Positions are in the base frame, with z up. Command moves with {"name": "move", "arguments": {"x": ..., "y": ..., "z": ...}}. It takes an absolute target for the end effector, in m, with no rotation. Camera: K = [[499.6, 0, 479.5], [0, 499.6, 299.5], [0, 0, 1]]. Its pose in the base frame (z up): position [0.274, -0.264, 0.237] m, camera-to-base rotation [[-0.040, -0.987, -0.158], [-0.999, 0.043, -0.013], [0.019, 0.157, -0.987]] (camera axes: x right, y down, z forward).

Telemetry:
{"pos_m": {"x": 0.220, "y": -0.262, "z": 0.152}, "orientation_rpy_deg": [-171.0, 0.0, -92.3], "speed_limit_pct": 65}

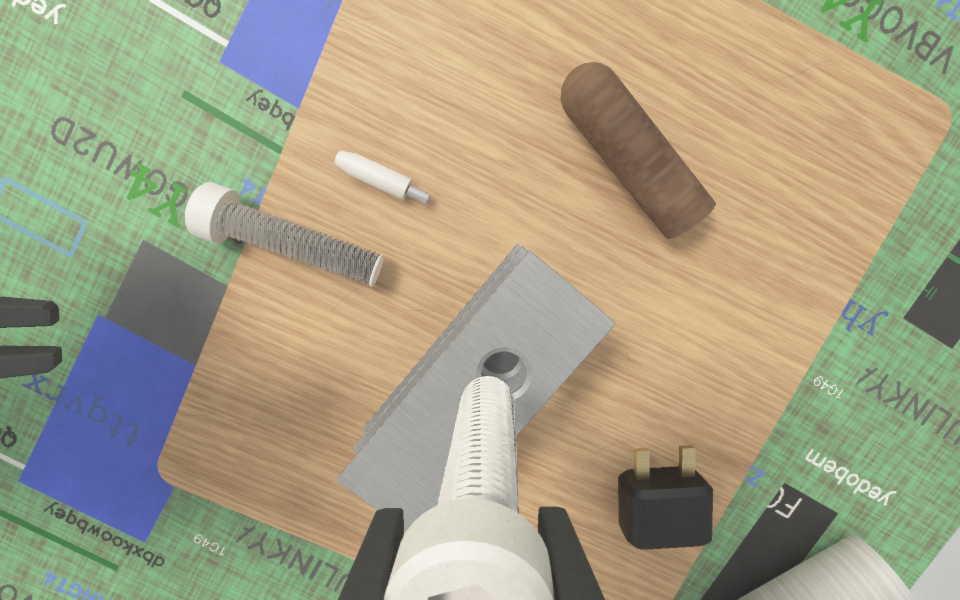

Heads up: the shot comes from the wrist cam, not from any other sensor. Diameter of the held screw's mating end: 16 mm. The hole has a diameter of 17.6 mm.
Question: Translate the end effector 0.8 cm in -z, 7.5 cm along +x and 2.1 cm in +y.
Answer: {"name": "move", "arguments": {"x": 0.295, "y": -0.241, "z": 0.144}}
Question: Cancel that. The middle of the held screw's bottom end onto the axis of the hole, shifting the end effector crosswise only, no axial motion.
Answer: {"name": "move", "arguments": {"x": 0.214, "y": -0.269, "z": 0.152}}
